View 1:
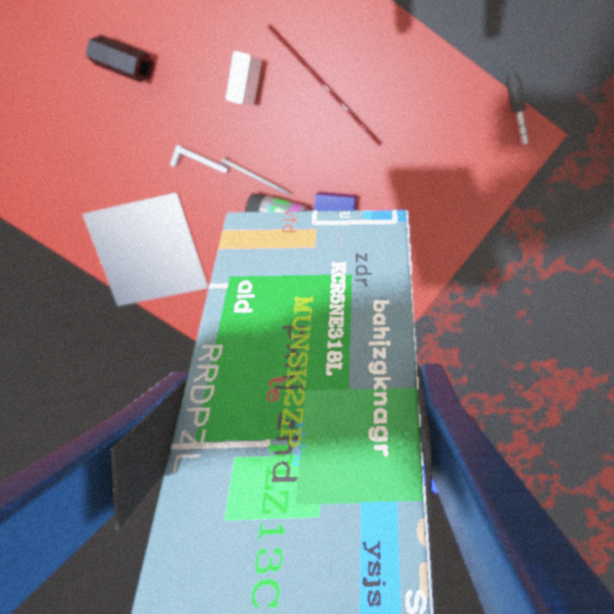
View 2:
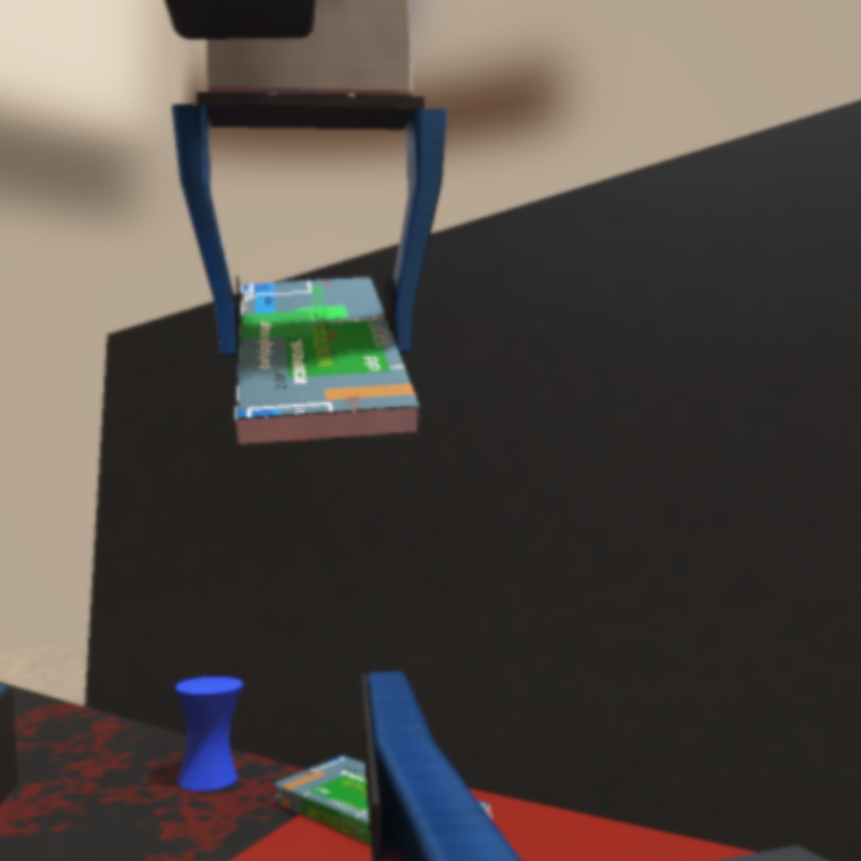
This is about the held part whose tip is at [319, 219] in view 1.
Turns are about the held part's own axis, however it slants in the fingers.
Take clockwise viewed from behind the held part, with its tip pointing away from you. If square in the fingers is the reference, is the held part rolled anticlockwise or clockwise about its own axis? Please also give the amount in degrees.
Clockwise, 3 degrees
